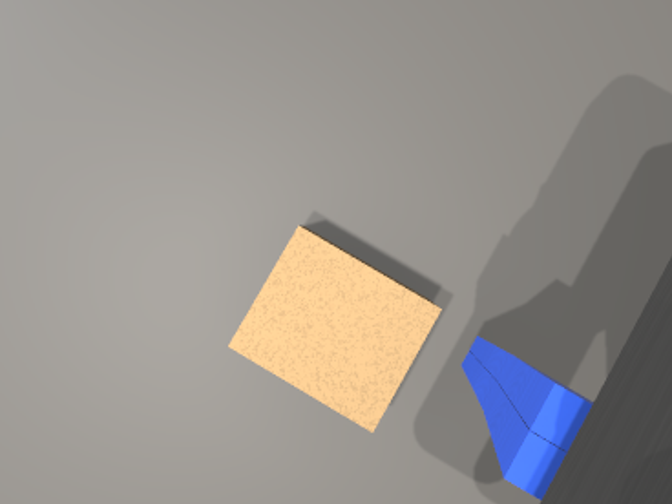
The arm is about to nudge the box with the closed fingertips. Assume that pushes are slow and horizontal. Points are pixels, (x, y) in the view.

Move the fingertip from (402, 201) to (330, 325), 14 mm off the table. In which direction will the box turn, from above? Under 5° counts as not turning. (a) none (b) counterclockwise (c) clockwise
a
